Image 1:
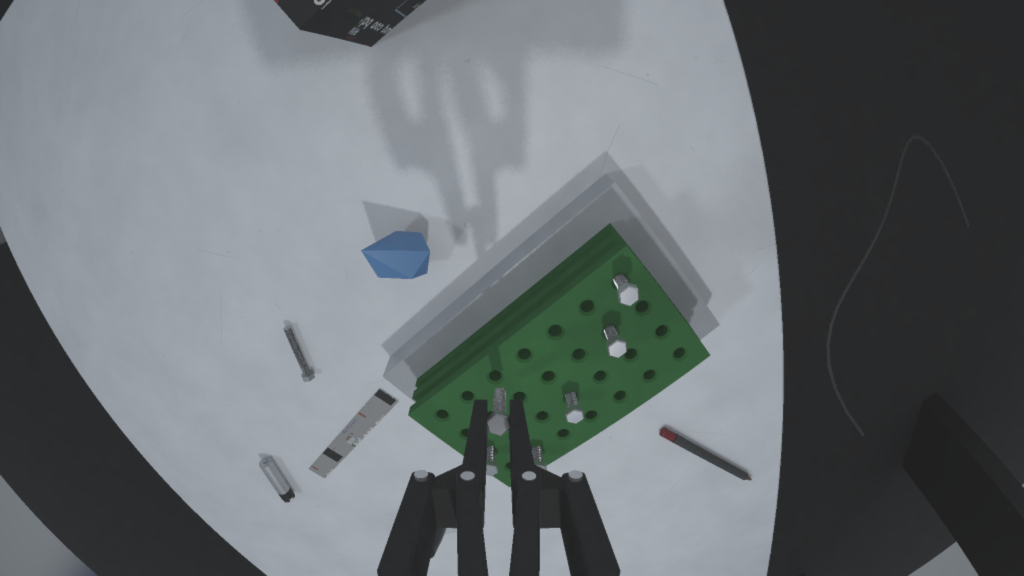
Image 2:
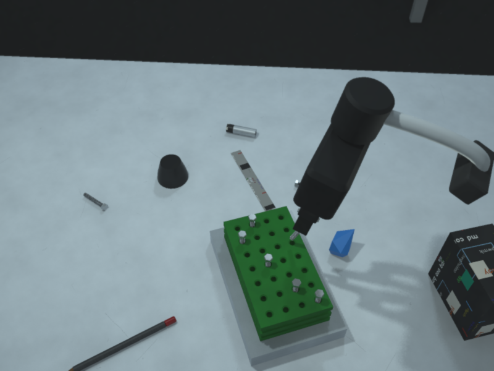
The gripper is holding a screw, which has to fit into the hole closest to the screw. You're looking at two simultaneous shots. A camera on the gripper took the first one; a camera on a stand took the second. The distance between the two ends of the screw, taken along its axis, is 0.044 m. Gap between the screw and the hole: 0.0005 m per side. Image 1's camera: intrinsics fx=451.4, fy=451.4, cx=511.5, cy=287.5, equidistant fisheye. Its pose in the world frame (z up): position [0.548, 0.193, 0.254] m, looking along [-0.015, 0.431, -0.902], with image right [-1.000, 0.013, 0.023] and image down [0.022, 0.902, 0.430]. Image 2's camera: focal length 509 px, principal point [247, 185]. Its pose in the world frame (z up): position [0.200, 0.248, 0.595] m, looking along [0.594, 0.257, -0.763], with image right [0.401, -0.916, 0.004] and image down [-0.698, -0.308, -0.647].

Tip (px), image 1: [500, 392]
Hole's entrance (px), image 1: [495, 377]
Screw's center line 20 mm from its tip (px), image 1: [499, 405]
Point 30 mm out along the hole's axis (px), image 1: [494, 414]
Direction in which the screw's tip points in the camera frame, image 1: [-0.01, -0.09, 1.00]
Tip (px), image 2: [291, 238]
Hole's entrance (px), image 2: [292, 242]
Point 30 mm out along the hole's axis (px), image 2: [294, 228]
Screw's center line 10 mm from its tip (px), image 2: [295, 234]
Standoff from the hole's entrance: 12.3 mm
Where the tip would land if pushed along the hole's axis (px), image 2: [291, 243]
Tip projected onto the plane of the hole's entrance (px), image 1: [500, 378]
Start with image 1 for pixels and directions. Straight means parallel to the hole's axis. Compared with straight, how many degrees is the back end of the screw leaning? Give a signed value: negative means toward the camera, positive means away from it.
-20°
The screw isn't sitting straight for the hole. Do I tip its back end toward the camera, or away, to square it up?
Away
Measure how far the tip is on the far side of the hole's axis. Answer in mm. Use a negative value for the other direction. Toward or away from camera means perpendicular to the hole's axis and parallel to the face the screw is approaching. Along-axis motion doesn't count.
0.6
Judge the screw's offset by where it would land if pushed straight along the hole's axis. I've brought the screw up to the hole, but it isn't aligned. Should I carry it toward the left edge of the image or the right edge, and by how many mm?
The left edge, 2.6 mm
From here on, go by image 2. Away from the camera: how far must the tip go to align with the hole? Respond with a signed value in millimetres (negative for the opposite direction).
2.3
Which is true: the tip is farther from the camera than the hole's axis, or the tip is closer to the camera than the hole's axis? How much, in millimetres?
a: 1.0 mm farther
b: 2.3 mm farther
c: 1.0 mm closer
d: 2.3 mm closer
d
